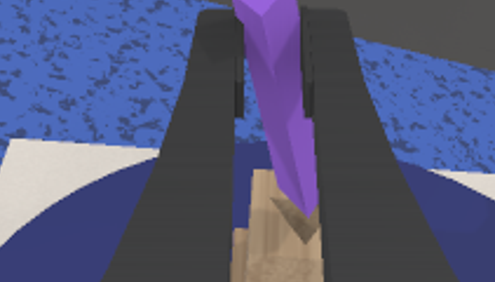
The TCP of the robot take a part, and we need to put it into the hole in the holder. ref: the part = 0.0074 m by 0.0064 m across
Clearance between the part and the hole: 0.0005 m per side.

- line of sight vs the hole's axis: 47°
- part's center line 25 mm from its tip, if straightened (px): (325, 32)
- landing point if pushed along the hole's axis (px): (304, 213)
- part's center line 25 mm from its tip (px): (270, 34)
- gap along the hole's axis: 3 mm

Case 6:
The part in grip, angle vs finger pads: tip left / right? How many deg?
right, 11°

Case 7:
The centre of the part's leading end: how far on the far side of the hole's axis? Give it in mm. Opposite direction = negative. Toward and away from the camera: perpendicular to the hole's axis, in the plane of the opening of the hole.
0
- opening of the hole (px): (304, 213)
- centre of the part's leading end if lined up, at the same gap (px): (306, 194)
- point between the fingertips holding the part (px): (272, 23)

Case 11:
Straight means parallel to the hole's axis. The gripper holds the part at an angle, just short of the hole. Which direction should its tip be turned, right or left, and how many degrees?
Left, 15 degrees
